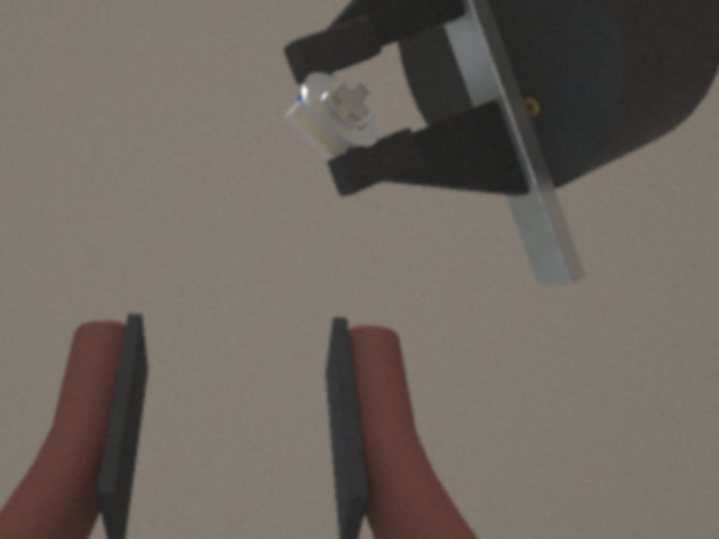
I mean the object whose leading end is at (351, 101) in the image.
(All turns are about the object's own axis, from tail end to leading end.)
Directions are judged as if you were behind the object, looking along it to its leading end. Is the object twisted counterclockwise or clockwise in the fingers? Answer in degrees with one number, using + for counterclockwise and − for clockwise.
-24.1

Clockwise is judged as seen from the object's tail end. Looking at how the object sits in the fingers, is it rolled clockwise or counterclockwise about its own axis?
clockwise

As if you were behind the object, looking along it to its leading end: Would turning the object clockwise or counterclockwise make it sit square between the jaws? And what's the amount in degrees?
counterclockwise, 24.1°
